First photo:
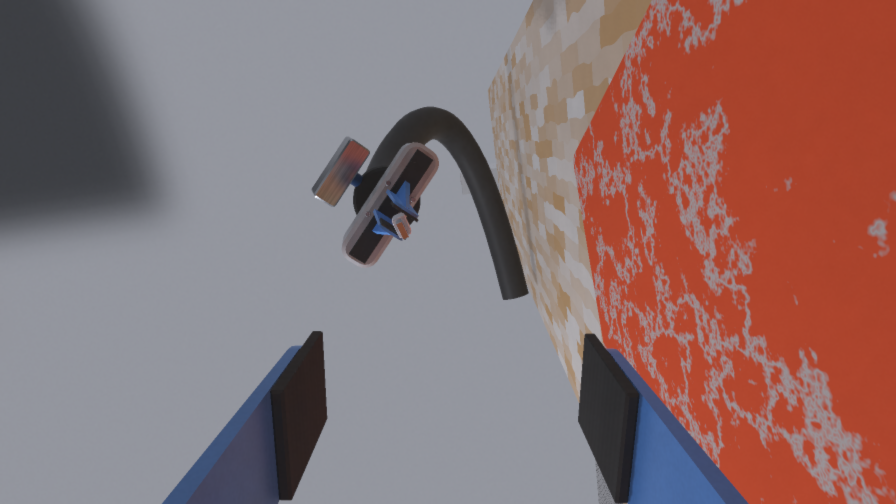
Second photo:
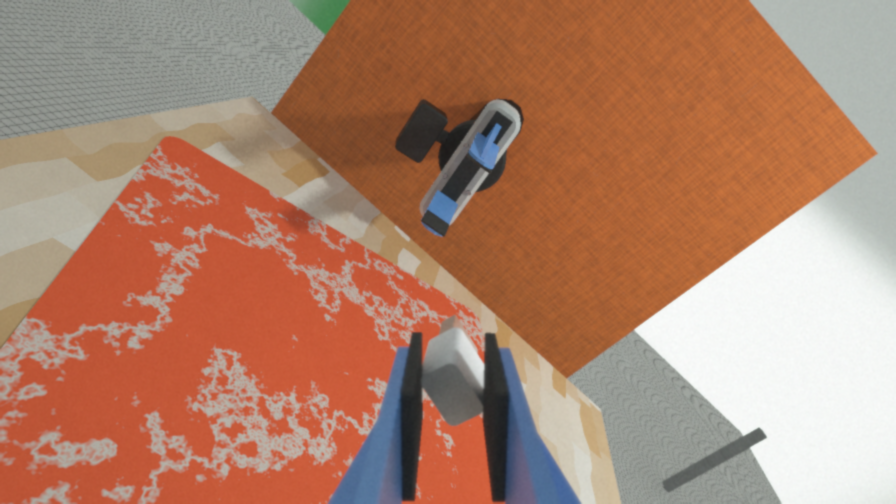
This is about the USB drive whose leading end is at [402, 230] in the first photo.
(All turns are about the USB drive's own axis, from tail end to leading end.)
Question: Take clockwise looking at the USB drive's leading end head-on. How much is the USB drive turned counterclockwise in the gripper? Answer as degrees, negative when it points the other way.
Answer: -32
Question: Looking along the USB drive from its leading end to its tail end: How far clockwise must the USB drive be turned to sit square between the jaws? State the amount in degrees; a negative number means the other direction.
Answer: -32
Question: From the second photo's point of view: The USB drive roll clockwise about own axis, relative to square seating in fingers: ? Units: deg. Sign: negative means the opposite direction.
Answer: -32
